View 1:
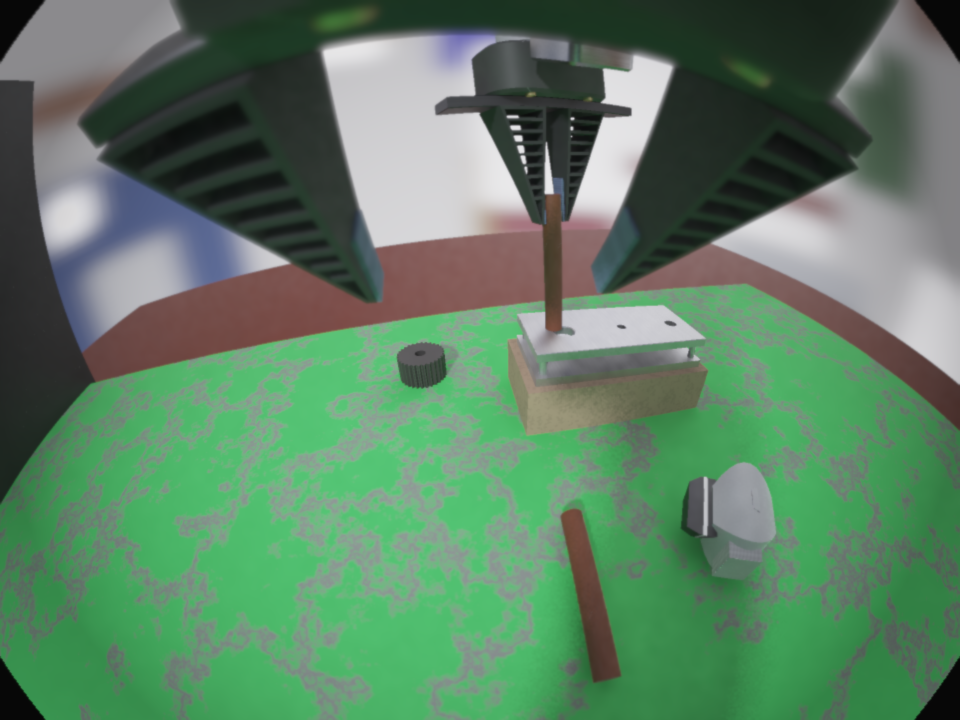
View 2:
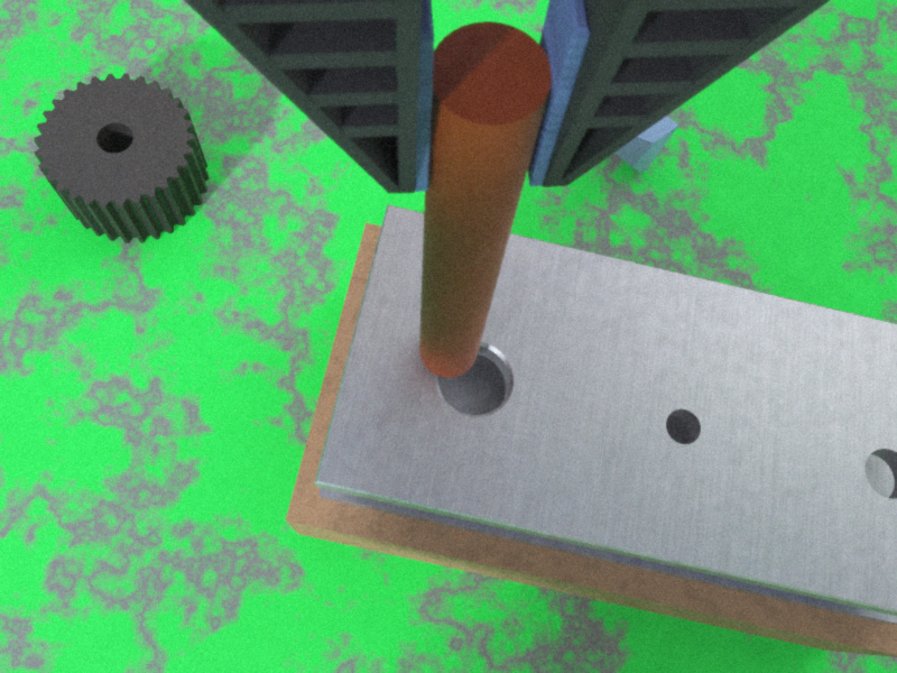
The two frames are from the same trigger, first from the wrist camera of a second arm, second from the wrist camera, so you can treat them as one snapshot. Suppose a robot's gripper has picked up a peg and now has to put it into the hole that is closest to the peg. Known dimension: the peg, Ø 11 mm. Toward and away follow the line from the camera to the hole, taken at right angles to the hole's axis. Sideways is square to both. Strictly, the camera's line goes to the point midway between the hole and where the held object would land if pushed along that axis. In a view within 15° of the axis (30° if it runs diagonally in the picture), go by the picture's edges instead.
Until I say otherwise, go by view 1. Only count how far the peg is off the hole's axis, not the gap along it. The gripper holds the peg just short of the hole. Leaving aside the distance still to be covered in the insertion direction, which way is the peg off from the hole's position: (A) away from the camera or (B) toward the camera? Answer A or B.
A
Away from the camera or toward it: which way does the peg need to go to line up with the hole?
toward
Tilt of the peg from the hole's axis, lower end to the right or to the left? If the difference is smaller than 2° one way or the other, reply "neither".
Right
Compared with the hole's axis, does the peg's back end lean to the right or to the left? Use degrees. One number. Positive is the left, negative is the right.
3
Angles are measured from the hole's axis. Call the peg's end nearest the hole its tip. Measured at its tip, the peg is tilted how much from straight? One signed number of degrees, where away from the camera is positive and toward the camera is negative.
+2°
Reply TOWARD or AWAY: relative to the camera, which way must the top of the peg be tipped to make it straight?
AWAY
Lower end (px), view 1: (553, 327)
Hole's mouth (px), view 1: (564, 331)
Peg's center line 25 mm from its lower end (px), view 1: (553, 290)
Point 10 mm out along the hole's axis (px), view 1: (565, 316)
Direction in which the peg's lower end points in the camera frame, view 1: [0.10, 0.84, 0.53]
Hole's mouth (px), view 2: (474, 378)
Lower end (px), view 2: (448, 349)
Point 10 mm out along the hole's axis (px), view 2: (482, 363)
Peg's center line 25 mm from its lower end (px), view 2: (455, 302)
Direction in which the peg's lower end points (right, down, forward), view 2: [-0.05, 0.31, 0.95]
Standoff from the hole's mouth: 1 mm
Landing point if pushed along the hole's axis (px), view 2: (447, 351)
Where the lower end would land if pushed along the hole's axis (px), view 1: (553, 328)
